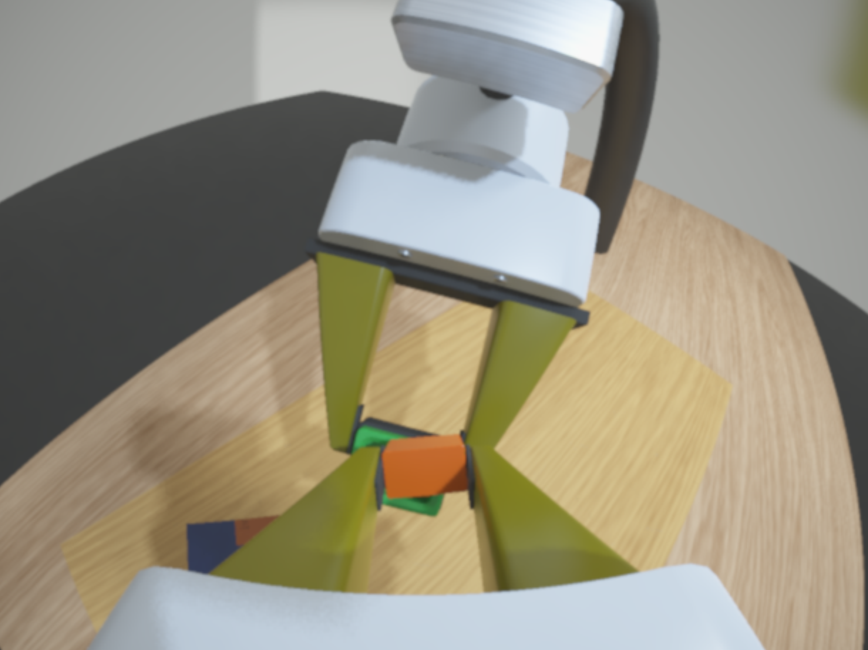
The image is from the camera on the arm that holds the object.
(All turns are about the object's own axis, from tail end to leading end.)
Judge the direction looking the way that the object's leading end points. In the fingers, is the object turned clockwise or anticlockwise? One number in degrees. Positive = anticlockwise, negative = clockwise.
4
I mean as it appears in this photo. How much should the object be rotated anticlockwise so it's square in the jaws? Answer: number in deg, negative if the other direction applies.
-4
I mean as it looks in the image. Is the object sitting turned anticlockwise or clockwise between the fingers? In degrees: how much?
Anticlockwise, 4°
